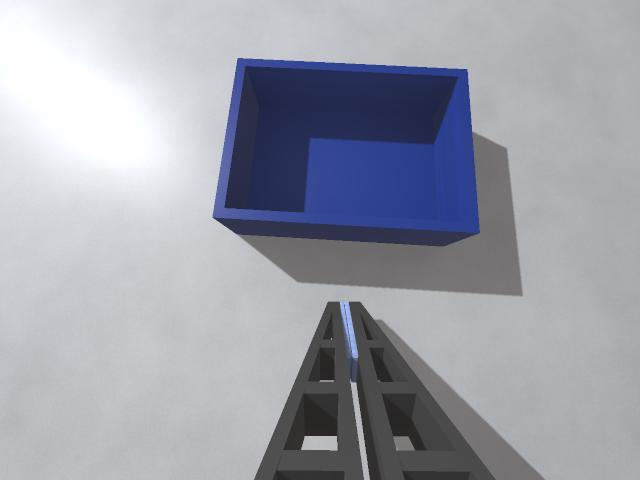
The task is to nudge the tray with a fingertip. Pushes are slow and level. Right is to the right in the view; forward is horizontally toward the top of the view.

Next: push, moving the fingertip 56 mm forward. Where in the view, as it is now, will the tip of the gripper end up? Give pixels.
(342, 190)

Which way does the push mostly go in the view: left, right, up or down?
up

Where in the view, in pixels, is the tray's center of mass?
(344, 161)

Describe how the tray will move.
It slides along with almost no turn.

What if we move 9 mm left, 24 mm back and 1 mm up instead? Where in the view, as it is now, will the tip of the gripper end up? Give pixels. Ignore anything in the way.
(321, 374)

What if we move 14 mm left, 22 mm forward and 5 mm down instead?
(311, 261)

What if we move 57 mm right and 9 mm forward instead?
(473, 290)

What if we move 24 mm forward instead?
(342, 257)
